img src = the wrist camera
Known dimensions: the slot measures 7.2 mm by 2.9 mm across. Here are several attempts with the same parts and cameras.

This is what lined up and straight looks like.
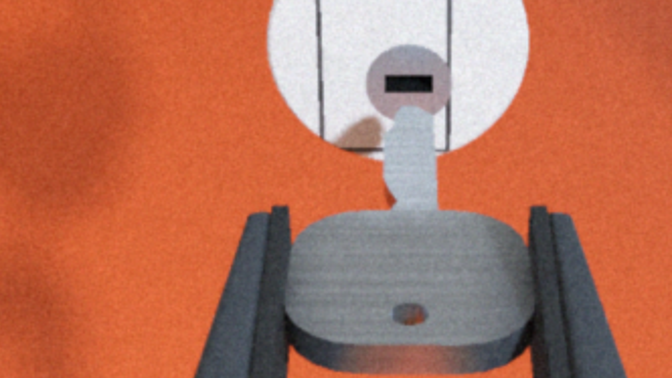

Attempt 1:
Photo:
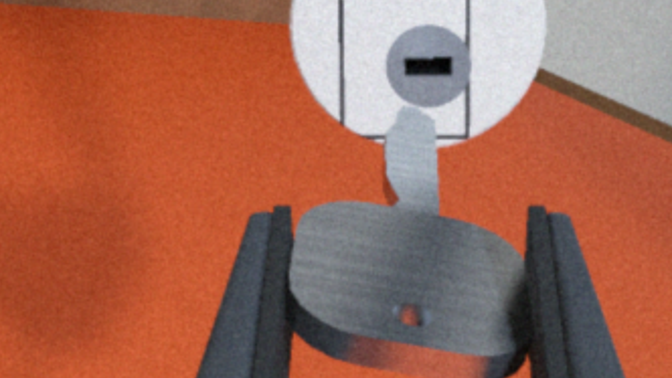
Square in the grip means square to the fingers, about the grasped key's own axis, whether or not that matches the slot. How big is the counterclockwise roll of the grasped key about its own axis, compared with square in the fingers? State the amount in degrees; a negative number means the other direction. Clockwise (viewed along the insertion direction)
-12.0

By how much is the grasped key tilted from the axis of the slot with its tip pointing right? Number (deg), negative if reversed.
-0.3

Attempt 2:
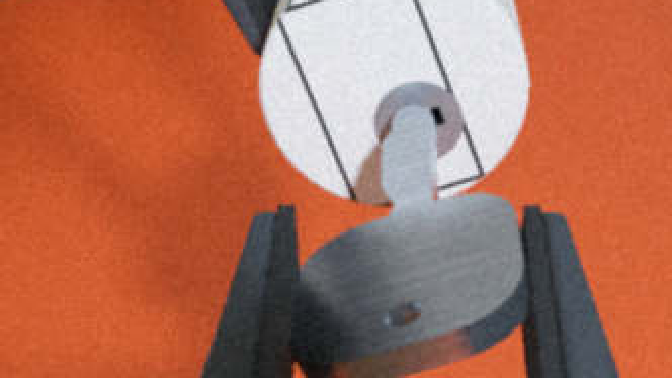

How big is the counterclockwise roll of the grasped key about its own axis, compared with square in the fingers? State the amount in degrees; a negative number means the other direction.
19.7

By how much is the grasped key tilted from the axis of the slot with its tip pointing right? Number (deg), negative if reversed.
-0.3

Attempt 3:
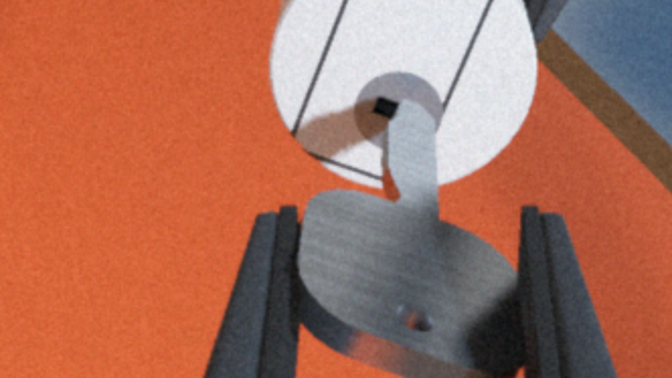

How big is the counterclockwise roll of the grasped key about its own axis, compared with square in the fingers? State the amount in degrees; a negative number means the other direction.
-22.7

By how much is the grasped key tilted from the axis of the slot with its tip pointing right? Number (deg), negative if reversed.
0.6

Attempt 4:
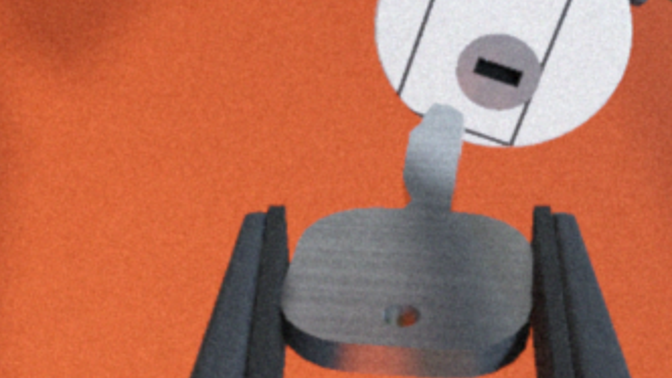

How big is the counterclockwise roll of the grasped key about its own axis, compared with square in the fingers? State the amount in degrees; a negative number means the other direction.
0.1

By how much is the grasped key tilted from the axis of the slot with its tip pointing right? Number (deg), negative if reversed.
0.1
